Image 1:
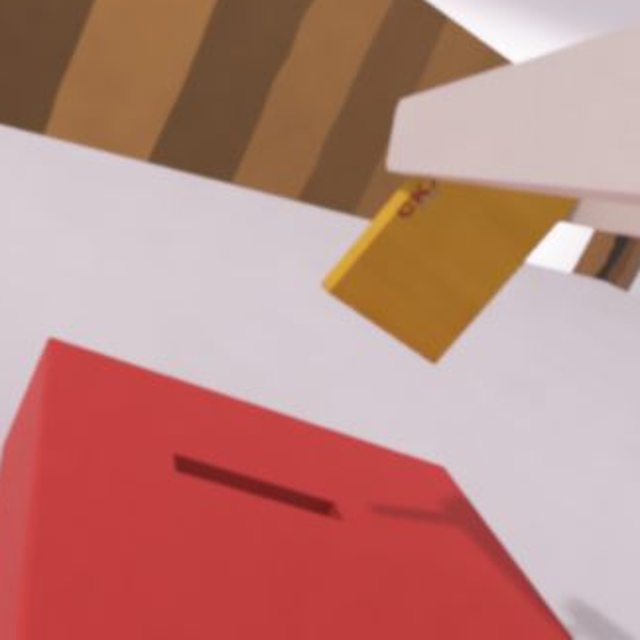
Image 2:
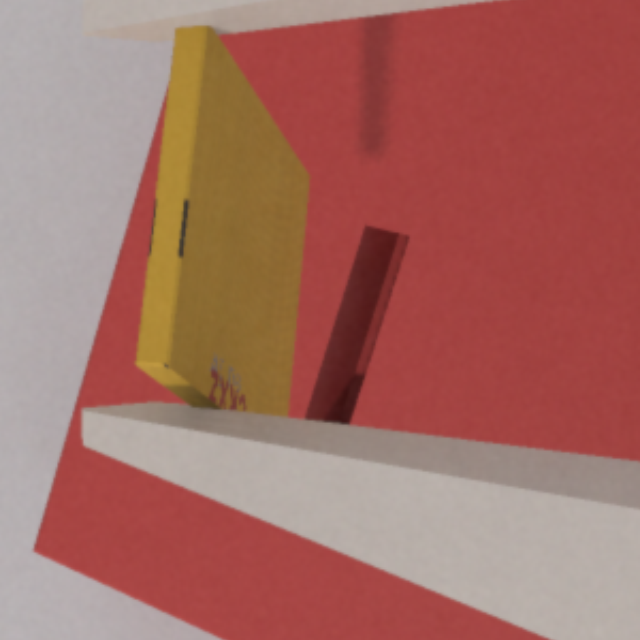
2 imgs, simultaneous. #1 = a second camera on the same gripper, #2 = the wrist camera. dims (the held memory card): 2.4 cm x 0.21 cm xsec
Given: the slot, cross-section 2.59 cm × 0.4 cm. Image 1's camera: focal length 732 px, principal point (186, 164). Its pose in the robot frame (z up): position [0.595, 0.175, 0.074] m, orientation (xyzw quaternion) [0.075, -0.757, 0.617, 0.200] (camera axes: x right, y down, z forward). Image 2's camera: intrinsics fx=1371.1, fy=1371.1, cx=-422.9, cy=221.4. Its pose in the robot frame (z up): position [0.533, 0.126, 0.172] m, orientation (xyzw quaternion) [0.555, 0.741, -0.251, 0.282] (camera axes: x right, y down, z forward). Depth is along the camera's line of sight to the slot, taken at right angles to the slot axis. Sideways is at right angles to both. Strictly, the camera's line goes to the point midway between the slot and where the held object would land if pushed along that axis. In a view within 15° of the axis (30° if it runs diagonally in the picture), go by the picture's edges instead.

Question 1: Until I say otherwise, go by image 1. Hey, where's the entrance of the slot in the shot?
(258, 487)

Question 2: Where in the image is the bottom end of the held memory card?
(379, 327)

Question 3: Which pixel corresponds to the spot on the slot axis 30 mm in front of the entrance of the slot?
(351, 298)

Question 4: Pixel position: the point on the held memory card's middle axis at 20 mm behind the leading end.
(479, 210)

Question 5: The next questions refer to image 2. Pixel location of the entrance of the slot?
(347, 356)

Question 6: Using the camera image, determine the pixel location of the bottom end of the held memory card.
(284, 313)

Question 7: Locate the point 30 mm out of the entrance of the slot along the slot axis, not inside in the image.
(241, 360)

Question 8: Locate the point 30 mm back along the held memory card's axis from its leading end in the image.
(180, 197)

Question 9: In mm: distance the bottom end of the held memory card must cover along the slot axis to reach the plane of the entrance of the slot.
28 mm

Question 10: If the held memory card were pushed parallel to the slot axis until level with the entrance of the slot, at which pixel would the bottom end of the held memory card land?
(378, 316)

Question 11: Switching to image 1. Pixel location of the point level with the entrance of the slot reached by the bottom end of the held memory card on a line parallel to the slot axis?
(291, 503)

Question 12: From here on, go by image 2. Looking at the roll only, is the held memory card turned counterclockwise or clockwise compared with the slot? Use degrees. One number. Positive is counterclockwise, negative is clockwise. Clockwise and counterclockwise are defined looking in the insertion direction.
+15

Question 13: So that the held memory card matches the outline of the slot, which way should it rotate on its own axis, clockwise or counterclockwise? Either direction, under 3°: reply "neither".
Clockwise

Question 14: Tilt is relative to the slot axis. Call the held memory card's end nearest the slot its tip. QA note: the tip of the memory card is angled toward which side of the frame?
Left

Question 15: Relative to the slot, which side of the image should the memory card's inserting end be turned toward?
Right

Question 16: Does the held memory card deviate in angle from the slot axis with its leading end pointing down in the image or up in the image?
Down

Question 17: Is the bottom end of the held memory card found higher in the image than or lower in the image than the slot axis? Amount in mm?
Higher, 4 mm

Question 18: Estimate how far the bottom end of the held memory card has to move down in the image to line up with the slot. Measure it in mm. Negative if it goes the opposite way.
+4
